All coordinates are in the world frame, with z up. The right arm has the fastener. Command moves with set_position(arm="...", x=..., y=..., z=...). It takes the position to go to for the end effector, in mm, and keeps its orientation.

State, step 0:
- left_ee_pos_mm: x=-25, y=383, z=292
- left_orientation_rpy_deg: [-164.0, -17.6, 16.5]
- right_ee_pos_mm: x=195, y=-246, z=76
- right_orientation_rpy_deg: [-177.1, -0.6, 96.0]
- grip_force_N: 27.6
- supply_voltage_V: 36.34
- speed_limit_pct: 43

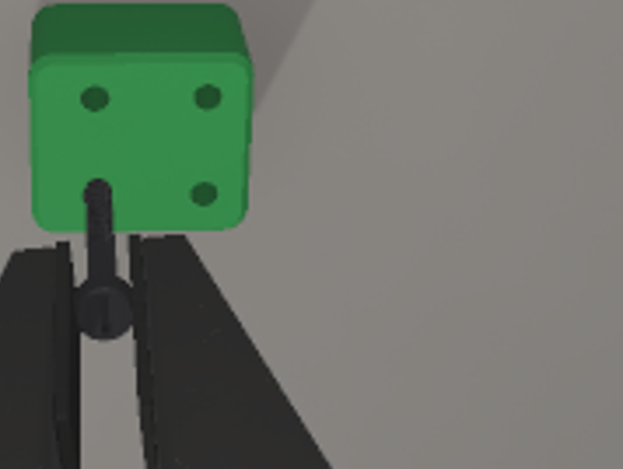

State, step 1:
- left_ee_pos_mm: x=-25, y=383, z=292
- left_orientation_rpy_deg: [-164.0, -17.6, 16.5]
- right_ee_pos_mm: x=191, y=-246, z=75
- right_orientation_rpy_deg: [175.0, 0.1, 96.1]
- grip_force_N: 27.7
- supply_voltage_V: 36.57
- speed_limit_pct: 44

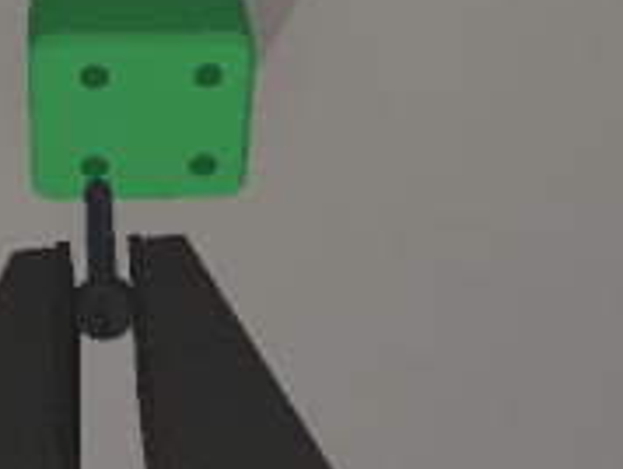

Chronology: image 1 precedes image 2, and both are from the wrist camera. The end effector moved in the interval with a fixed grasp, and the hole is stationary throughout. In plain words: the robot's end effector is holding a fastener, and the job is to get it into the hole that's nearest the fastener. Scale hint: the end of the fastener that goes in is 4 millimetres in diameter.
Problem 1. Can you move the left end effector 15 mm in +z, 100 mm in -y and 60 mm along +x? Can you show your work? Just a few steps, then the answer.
Now at x=-25, y=383, z=292
Move by x=60, y=-100, z=15
x: -25 + 60 = 35
y: 383 - 100 = 283
z: 292 + 15 = 307
Final answer: set_position(arm="left", x=35, y=283, z=307)
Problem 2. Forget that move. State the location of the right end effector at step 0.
x=195, y=-246, z=76
